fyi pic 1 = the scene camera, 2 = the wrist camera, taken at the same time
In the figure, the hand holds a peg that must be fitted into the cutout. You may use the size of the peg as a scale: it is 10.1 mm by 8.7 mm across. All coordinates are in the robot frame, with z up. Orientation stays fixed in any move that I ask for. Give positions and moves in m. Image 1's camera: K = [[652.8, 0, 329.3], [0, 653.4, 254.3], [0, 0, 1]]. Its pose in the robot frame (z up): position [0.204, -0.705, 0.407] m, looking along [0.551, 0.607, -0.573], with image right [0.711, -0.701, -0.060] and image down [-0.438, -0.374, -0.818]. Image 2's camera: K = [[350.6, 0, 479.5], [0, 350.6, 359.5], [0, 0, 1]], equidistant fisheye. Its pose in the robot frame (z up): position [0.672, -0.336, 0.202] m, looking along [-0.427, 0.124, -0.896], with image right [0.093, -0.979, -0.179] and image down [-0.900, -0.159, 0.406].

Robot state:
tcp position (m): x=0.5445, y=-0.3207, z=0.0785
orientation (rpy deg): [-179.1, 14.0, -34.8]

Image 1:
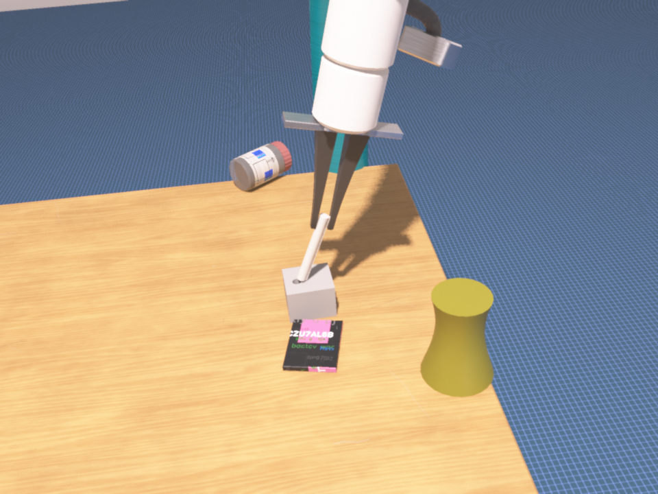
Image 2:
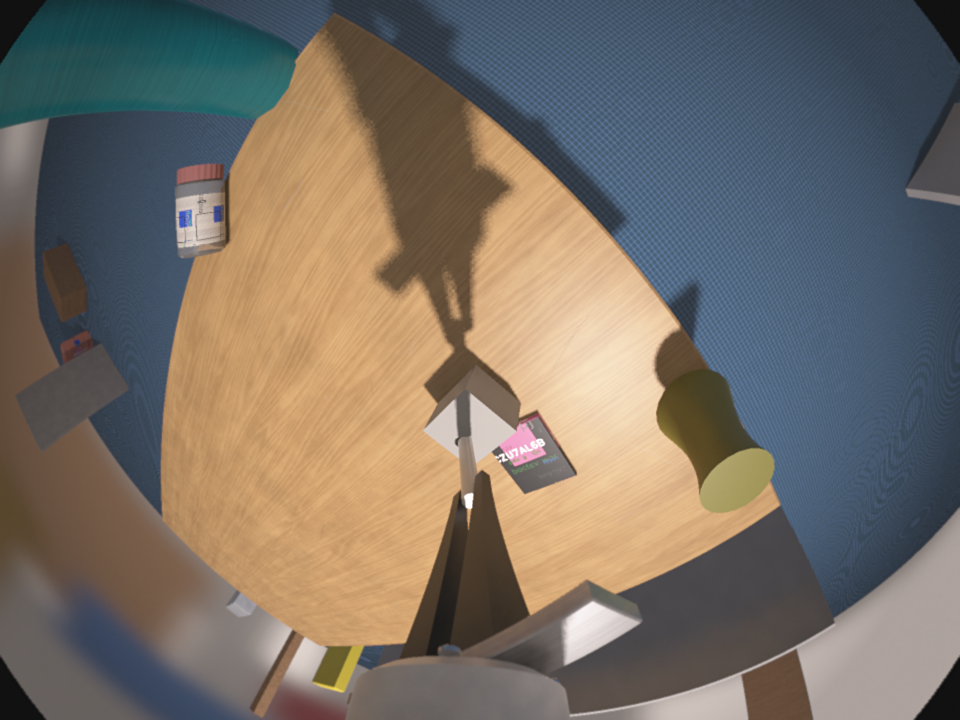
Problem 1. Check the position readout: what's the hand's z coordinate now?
0.0785 m

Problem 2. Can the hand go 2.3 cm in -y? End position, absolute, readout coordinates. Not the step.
x=0.5445, y=-0.3437, z=0.0785
